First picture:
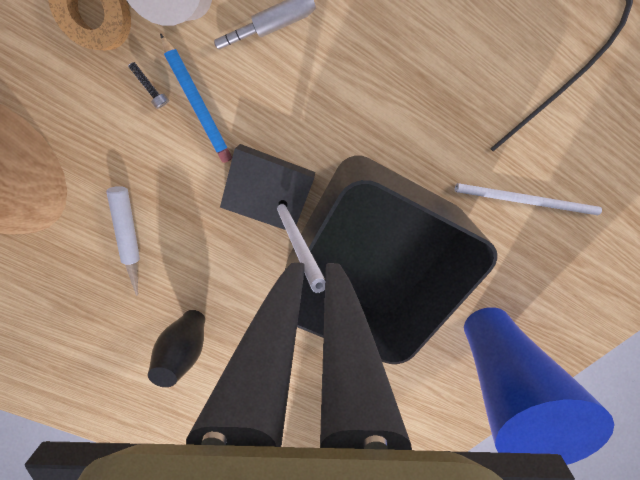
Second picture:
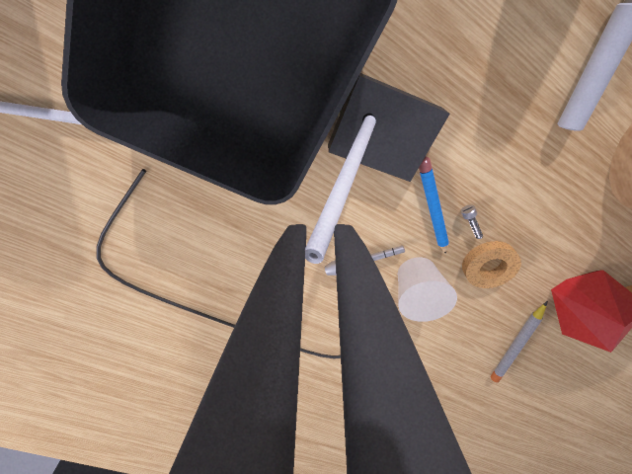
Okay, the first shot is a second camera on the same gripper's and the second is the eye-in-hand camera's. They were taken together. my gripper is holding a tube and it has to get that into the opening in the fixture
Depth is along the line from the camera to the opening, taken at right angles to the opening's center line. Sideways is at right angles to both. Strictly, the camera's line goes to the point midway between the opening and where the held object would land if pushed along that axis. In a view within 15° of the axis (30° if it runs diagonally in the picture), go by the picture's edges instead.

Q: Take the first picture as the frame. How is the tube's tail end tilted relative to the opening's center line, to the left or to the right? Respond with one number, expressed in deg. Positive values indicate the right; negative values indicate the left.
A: +13

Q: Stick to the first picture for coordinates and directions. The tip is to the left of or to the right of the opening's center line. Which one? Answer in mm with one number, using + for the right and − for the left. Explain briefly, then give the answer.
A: Tip at (281, 208), opening at (282, 204)
Gap along the axis ≈ 7.3 mm
Pushed straight in, it lands at (283, 205)
Its miss has a component of 0.4 px to the right
Scale that way ≈ 1.27 px/mm
Offset = 0.4 / 1.27 = 0.3 mm
So: +0.3

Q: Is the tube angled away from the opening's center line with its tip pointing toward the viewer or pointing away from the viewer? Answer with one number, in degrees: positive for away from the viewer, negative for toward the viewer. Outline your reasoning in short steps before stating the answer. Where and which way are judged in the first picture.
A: Tip at (281, 208)
50 mm back along its center line: (292, 230)
If it were straight, that would be at (271, 239)
The difference has a component of 13.2 px toward the viewer
At about 1.38 px/mm, that's 13.2 / 1.38 = 9.6 mm
Its tail end leans asin(9.6 / 50) = 11° that way, so its tip points away from the viewer
So: +11

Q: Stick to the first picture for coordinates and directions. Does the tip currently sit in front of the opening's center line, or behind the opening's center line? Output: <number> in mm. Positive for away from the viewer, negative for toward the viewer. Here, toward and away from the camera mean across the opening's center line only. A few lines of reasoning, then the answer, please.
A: The first picture: tip at (281, 208), opening at (282, 204)
The second picture: tip at (370, 121), opening at (368, 119)
Let g be the gap along the axis, d the offset away from the first picture's camera, and s the offset to the right in the first picture
s ≈ 0.3 mm
In the first picture it looks 3.4 mm out along the axis: 0.4 g + 0.92 d = 3.4
In the second picture it looks 1.6 mm out along the axis: 0.3 g - 0.63 d - 0.71 s = 1.6
Solving: g = 7.2 mm, d = 0.6 mm
So: +0.6

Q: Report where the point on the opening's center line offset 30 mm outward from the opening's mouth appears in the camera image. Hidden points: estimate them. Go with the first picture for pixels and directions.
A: (277, 220)

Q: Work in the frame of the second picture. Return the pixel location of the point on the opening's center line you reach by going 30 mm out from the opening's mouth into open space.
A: (375, 134)

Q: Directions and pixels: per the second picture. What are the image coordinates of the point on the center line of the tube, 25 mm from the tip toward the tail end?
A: (362, 138)

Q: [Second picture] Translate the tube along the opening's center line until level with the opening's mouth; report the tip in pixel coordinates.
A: (368, 118)
